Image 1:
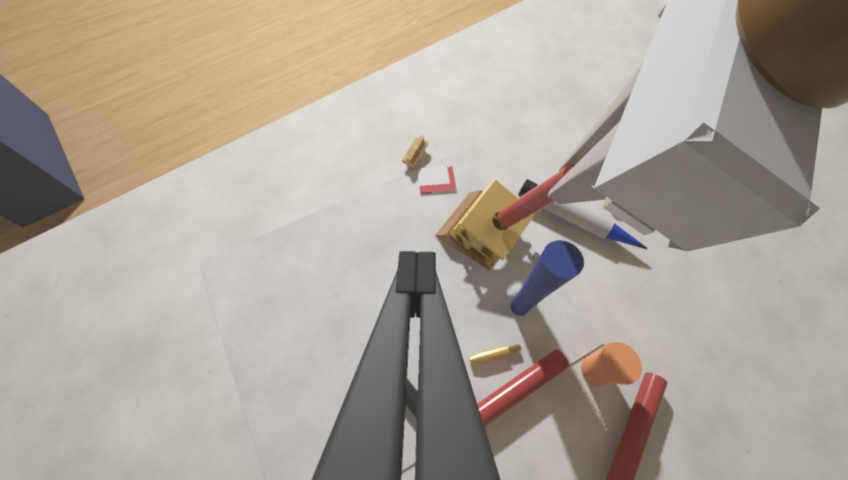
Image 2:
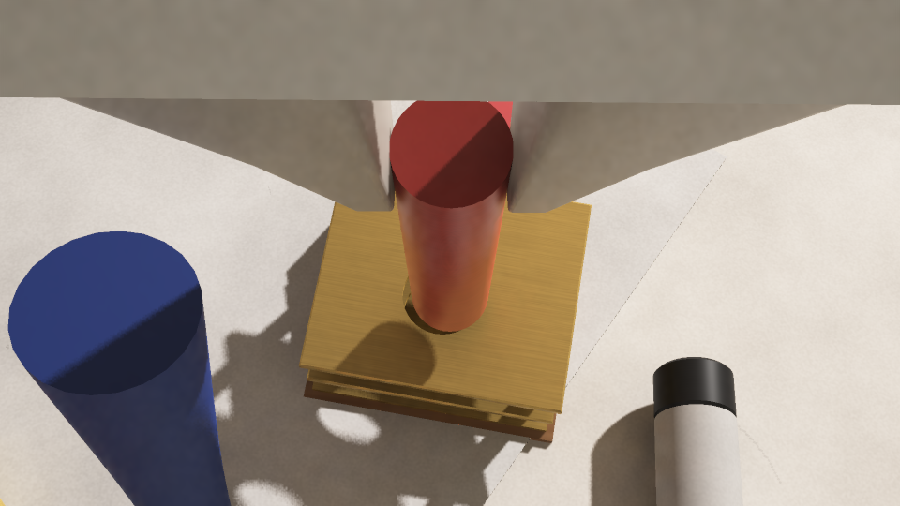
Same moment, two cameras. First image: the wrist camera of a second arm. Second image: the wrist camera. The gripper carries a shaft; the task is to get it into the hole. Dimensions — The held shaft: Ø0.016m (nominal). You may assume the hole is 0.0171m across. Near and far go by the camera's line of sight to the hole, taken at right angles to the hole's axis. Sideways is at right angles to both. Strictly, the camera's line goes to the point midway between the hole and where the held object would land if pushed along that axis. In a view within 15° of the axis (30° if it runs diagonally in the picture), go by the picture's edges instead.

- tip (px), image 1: x=506, y=217
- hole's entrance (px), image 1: x=501, y=221
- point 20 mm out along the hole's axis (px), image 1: x=512, y=212
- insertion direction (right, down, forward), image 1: [-0.25, 0.28, 0.93]
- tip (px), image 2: x=450, y=293
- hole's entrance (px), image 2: x=442, y=295
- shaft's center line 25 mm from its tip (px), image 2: x=450, y=264
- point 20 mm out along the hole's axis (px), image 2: x=444, y=269
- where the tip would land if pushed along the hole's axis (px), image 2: x=449, y=301
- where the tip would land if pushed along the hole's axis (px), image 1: x=503, y=220
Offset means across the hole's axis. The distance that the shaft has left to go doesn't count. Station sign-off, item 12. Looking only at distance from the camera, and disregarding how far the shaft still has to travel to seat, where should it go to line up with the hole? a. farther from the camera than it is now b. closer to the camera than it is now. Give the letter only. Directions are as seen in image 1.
b
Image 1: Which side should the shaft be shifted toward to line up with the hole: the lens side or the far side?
the lens side
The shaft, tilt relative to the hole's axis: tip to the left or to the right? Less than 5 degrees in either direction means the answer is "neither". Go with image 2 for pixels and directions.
neither
